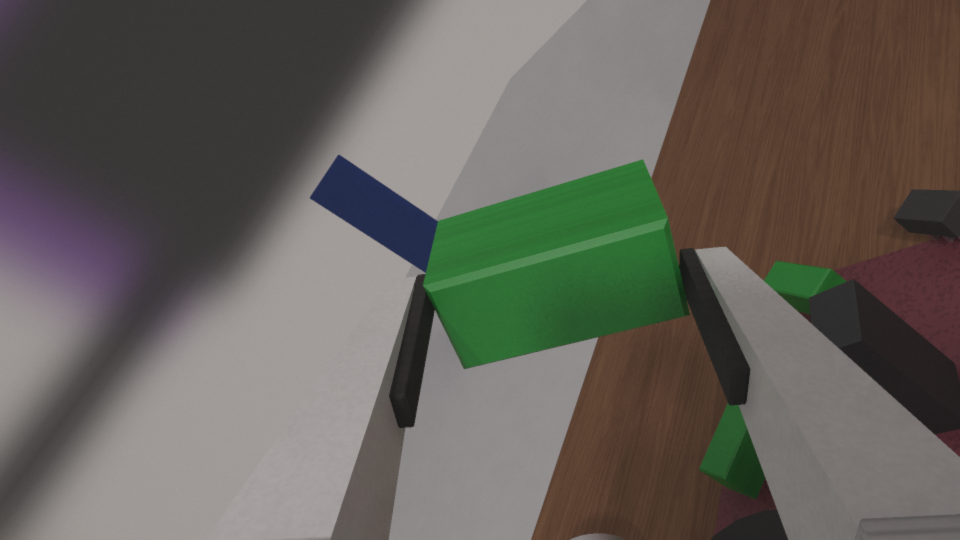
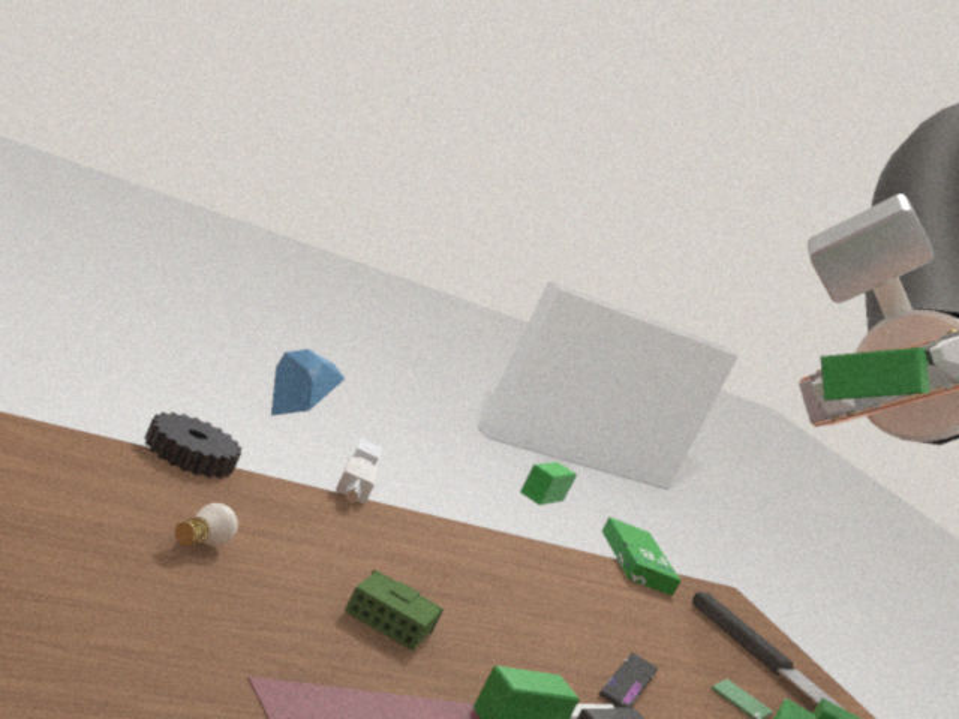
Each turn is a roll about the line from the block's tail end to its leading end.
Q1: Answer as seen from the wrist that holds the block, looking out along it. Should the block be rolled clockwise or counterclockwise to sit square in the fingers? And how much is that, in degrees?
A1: 12° clockwise

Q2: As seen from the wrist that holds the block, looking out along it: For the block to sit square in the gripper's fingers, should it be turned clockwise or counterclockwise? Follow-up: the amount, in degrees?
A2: 12° clockwise

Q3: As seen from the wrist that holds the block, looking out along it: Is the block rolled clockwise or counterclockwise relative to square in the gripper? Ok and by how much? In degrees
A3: 12° counterclockwise

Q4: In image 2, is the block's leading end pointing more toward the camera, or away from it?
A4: Toward
